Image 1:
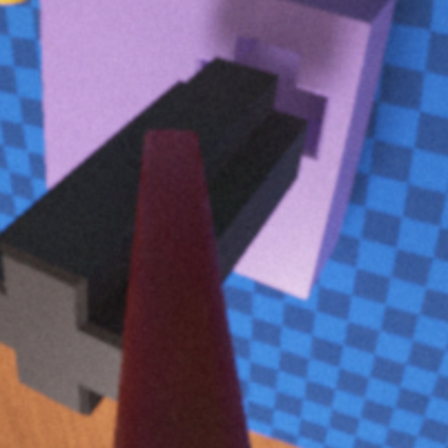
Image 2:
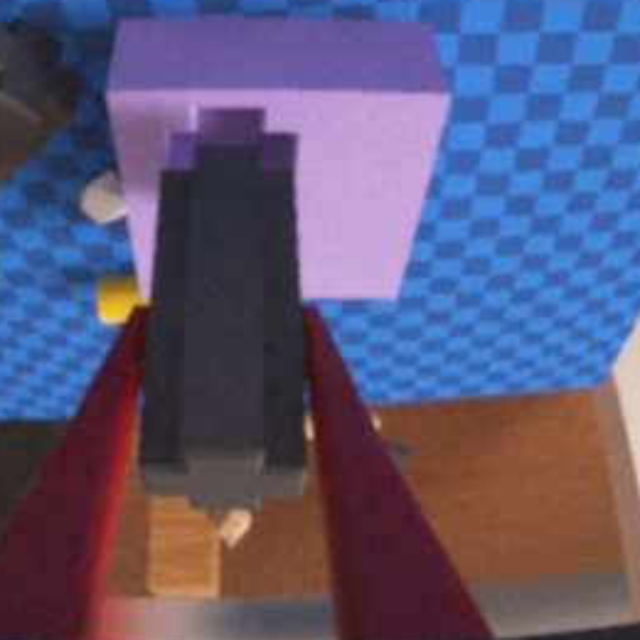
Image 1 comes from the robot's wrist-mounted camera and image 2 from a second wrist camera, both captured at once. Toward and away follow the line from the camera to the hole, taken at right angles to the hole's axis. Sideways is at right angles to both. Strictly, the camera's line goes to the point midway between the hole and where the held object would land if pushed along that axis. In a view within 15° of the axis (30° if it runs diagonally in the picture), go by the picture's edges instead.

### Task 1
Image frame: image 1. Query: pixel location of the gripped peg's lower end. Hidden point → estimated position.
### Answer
[240, 125]

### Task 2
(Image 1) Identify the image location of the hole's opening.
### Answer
[257, 107]

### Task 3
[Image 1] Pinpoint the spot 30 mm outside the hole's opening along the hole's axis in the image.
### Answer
[200, 169]

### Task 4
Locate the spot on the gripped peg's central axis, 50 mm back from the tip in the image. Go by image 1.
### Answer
[123, 252]

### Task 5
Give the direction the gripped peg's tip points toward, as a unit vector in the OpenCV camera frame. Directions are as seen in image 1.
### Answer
[0.47, -0.53, 0.70]

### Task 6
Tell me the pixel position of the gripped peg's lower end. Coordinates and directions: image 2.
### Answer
[228, 187]

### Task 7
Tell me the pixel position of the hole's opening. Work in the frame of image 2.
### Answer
[228, 157]

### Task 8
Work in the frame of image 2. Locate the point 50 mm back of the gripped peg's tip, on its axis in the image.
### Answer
[224, 375]

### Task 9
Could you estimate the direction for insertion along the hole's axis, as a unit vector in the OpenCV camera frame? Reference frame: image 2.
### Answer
[0.00, -0.83, 0.56]

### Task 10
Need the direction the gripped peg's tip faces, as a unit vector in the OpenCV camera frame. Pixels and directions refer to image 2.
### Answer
[0.00, -0.83, 0.55]

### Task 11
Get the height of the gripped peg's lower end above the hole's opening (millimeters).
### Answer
9.9 mm

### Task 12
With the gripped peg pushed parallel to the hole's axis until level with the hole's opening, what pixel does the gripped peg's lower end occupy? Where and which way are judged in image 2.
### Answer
[228, 157]

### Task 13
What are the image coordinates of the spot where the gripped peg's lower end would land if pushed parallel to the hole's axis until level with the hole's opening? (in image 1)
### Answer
[257, 107]

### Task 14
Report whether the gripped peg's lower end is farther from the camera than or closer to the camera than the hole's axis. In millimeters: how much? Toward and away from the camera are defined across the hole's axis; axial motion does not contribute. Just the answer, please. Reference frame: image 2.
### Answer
0.0 mm

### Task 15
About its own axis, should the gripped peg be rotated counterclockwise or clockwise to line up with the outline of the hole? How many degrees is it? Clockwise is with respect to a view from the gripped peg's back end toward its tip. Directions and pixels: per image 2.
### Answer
0 degrees

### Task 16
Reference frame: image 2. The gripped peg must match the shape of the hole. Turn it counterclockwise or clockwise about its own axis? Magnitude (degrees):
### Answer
0 degrees
